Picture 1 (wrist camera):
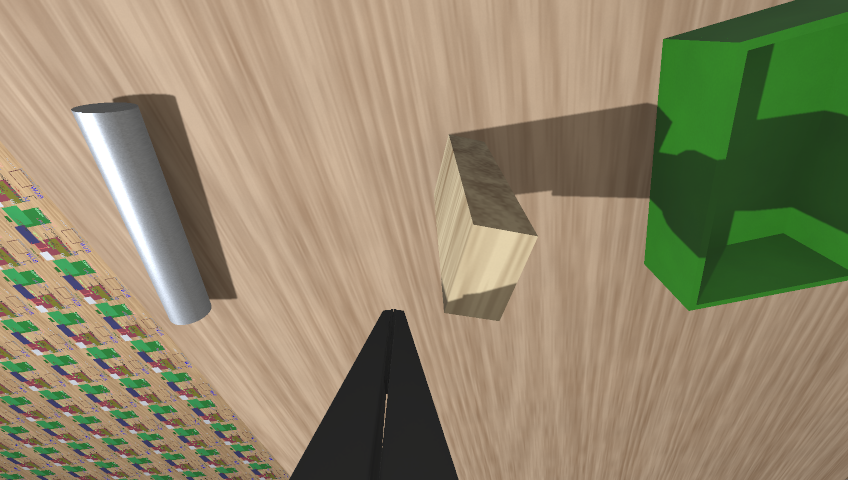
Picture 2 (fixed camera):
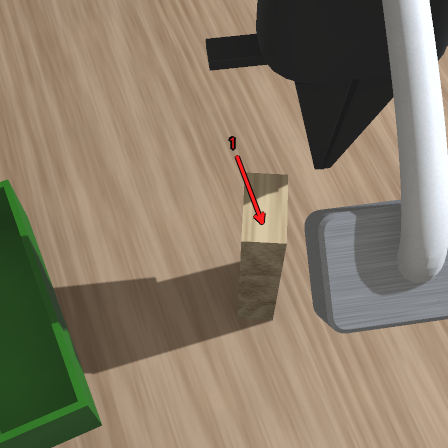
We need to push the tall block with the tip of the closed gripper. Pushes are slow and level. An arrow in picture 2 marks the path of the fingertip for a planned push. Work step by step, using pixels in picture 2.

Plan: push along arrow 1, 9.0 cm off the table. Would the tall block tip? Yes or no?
Center of mass: (260, 253)
Path: (237, 157) to (262, 222)
The push is 9.0 cm up, and the edge of the base is 2.2 cm past the center of mass.
Tipping takes table friction over about 0.2, and most tables have more.
Answer: Yes
